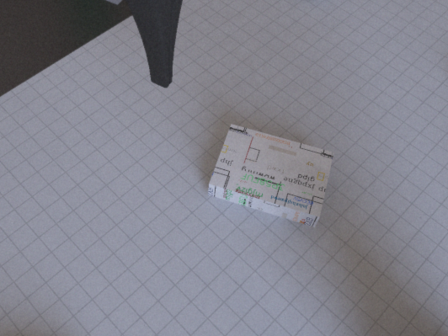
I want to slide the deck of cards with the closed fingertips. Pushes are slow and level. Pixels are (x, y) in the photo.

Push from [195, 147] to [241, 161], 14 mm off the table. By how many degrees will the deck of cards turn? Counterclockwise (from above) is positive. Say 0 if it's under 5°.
0
